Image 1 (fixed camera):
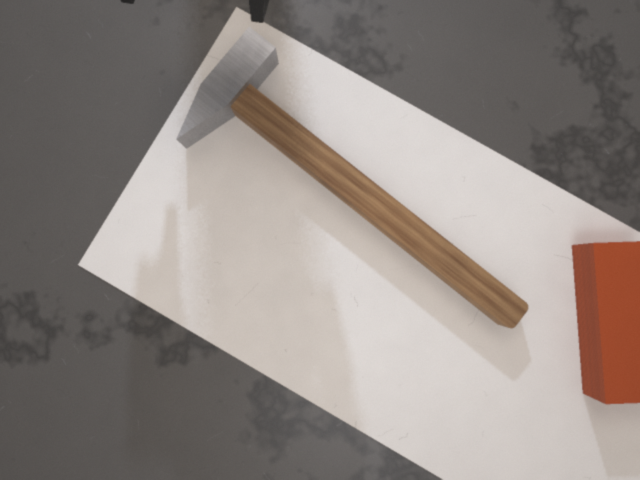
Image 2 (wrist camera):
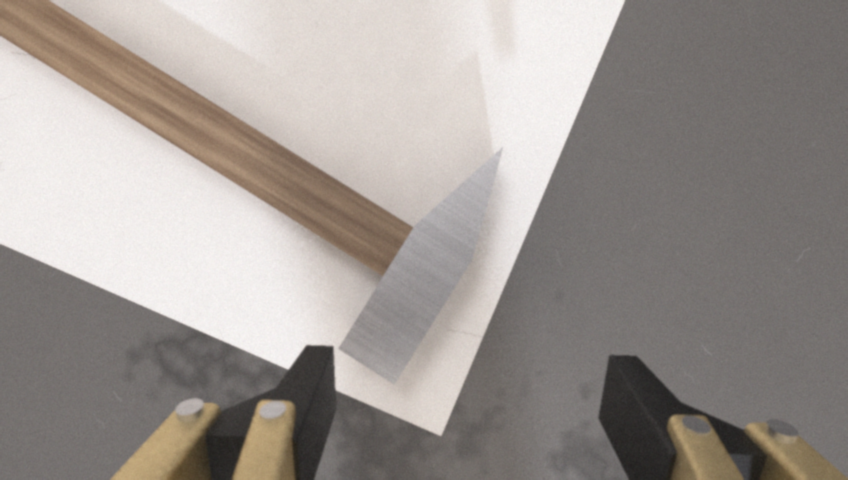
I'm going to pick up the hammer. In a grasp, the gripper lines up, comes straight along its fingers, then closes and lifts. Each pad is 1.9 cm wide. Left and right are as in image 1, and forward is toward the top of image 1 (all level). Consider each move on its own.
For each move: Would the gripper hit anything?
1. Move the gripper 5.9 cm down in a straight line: Yes
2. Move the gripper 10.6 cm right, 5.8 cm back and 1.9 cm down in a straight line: No
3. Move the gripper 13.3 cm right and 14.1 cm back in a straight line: No
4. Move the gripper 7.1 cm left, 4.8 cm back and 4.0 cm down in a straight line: No
